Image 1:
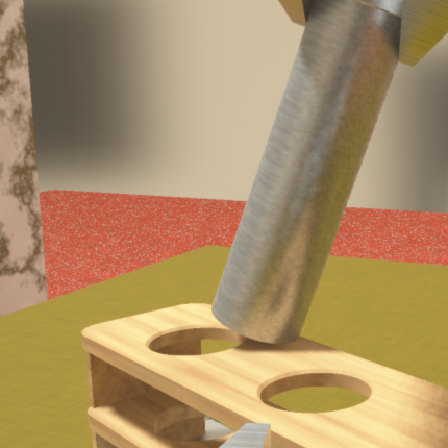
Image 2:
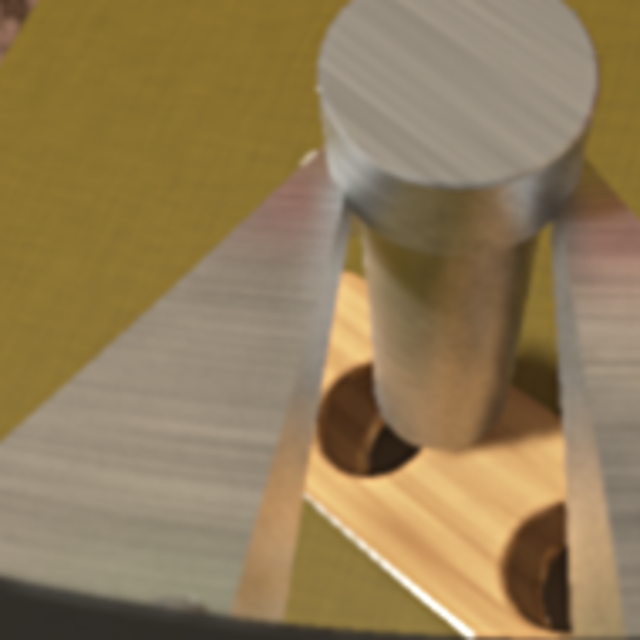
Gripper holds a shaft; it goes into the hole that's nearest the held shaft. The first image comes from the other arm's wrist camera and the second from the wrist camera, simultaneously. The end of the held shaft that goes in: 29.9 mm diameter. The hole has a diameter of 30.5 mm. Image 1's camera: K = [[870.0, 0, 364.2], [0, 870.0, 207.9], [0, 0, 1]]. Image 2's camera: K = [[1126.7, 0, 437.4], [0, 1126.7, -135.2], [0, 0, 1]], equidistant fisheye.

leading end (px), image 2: [442, 389]
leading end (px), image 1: [256, 321]
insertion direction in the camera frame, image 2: [0.34, 0.70, 0.63]
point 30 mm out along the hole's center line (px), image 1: [191, 248]

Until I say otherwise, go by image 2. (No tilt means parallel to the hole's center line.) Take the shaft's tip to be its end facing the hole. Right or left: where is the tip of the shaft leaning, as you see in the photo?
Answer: left

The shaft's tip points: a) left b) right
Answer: a
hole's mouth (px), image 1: [196, 339]
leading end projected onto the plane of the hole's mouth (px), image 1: [256, 337]
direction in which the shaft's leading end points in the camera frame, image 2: [-0.02, 0.73, 0.68]

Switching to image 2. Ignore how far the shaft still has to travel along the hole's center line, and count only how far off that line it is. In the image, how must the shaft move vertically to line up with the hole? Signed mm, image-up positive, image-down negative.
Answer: -3 mm

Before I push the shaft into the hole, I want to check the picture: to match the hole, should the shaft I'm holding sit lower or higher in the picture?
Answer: lower
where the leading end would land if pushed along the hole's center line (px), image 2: [450, 397]
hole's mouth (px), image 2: [372, 417]

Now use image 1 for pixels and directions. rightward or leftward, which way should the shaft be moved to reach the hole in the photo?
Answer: leftward
